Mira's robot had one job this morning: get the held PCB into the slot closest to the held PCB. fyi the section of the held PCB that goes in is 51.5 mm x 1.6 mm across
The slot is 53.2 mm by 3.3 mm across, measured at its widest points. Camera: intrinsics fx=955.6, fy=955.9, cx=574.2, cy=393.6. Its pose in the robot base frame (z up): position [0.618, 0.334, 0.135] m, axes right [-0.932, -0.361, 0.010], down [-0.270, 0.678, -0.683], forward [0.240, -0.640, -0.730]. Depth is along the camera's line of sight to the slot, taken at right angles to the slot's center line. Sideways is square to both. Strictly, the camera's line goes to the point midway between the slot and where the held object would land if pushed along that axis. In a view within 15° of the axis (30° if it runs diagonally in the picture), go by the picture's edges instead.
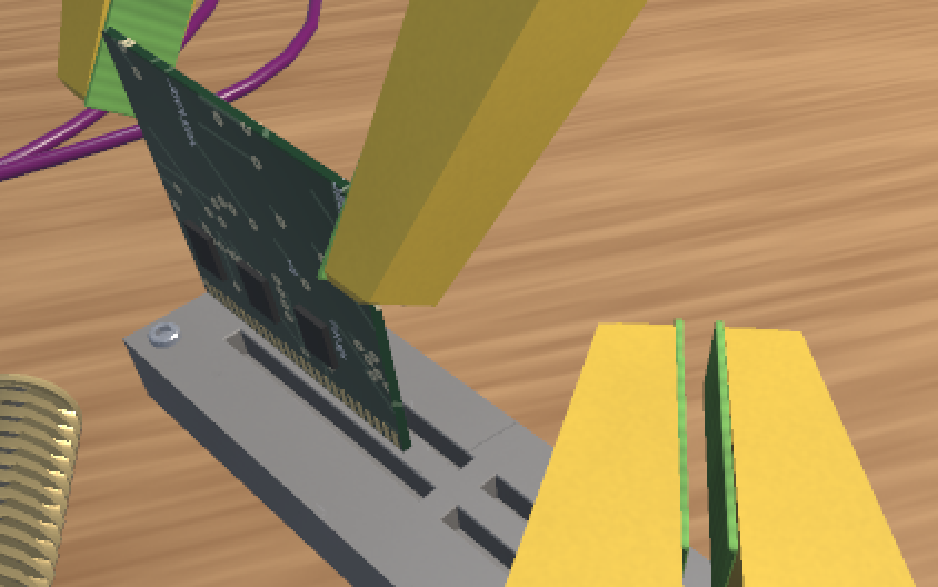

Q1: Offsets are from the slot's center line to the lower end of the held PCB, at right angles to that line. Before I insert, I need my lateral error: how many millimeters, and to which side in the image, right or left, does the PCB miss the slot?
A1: 1.2 mm, left

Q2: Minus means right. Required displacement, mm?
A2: -1.2 mm

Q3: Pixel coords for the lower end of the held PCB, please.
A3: (302, 364)

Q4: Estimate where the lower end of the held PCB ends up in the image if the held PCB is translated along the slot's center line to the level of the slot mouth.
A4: (315, 410)

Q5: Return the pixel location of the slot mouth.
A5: (321, 408)

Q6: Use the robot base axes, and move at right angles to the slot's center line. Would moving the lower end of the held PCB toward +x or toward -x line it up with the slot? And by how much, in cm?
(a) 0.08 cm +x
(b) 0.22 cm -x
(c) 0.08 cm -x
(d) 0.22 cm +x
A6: c

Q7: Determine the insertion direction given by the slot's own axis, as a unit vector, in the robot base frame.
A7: [0.00, 0.00, -1.00]

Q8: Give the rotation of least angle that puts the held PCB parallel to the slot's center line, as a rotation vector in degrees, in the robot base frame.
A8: [3, 0, 0]

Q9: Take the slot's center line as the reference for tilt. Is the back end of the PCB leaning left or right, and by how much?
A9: Left, 2°

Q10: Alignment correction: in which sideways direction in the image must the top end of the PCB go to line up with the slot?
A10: Right

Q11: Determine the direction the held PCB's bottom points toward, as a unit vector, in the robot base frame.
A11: [0.00, -0.05, -1.00]

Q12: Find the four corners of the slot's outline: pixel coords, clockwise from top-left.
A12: (223, 338), (239, 329), (434, 487), (418, 500)

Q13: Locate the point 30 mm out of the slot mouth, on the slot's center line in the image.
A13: (284, 269)

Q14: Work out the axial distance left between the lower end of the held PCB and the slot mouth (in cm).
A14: 1.10

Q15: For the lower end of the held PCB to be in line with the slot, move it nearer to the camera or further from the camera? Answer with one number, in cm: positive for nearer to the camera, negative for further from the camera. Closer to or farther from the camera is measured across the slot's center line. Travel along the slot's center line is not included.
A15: -0.01
